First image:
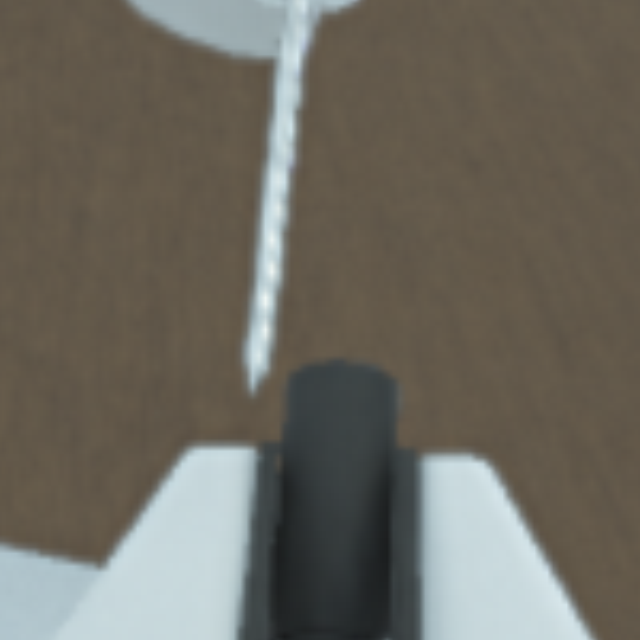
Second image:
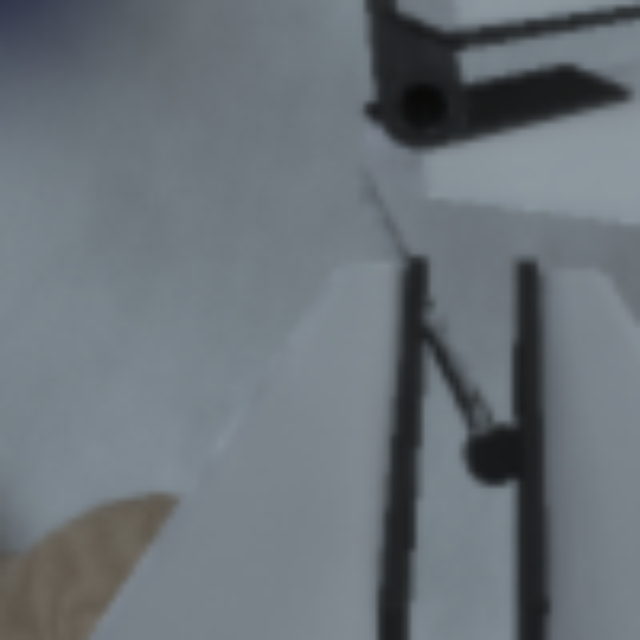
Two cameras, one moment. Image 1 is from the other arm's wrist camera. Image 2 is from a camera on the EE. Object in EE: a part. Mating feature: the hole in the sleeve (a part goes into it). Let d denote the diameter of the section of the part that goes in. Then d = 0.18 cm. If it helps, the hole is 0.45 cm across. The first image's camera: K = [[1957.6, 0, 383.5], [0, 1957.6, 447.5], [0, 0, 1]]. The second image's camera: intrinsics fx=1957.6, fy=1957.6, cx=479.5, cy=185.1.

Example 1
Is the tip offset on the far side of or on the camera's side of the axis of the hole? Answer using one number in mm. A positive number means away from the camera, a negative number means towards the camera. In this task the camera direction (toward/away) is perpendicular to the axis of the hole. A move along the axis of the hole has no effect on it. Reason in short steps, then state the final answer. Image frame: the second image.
The second image: tip at (356, 169), hole at (422, 107)
The first image: tip at (254, 392), hole at (343, 381)
Let g be the gap along the axis, d the offset away from the second image's camera, and s the offset to the right in the second image
s ≈ -6.4 mm
In the second image it looks 4.4 mm out along the axis: 0.31 g + 0.95 d + 0.06 s = 4.4
In the first image it looks -1.2 mm out along the axis: 0.91 g + 0.13 d + 0.38 s = -1.2
Solving: g = 0.7 mm, d = 4.8 mm
So: 4.8
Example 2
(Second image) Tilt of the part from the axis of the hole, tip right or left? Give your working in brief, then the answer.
Tip at (356, 169)
50 mm back along its center line: (476, 415)
If it were straight, that would be at (372, 426)
The difference has a component of 104.5 px right
At about 15.27 px/mm, that's 104.5 / 15.27 = 6.8 mm
Its rear end leans asin(6.8 / 50) = 8° that way, so its tip points left
So: left
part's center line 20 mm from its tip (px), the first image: (280, 147)
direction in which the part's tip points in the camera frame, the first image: [-0.08, 0.96, -0.25]
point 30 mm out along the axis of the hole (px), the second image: (443, 231)
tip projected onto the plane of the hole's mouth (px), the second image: (356, 166)
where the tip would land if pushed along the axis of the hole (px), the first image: (253, 400)
